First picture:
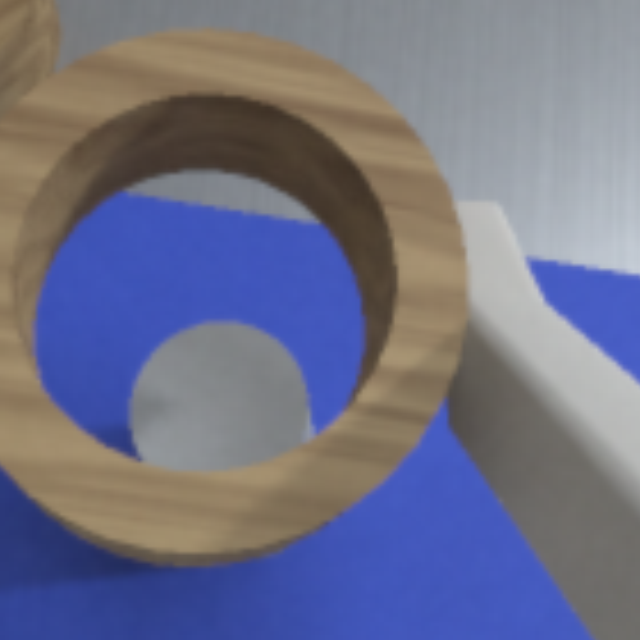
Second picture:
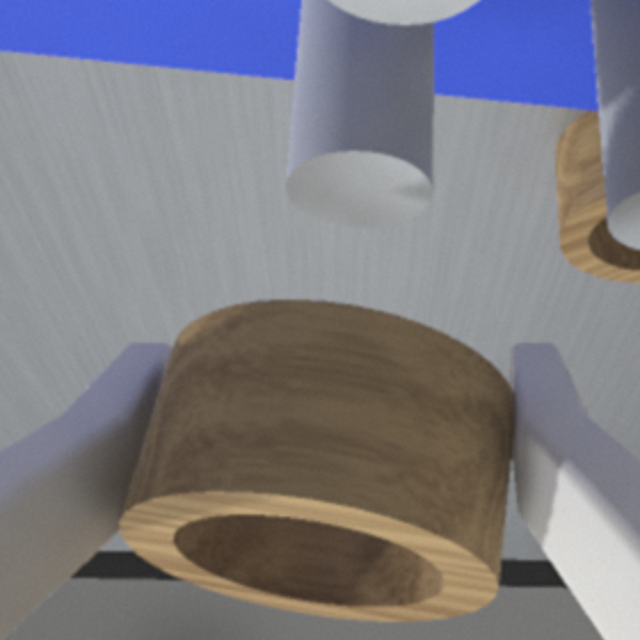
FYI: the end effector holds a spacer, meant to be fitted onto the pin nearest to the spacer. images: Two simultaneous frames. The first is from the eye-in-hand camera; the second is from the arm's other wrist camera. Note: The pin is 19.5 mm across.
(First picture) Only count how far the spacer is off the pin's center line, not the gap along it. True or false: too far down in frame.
False
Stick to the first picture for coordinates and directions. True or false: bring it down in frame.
True
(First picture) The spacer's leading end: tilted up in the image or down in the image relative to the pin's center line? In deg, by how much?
5° up
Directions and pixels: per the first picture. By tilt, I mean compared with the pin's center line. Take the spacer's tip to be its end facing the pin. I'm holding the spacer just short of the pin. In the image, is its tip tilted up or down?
Up
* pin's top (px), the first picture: (219, 408)
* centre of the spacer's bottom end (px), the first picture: (201, 327)
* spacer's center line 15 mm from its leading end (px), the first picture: (205, 292)
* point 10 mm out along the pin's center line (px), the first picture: (210, 385)
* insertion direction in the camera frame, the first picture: [0.00, 0.45, 0.90]
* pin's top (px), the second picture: (359, 191)
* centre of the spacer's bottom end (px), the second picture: (344, 388)
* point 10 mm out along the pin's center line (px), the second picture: (356, 258)
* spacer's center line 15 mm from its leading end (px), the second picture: (321, 506)
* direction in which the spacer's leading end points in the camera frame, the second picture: [0.13, -0.82, 0.55]
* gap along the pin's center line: 27.3 mm
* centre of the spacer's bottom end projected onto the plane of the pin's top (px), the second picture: (354, 196)
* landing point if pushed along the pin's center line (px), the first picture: (226, 398)
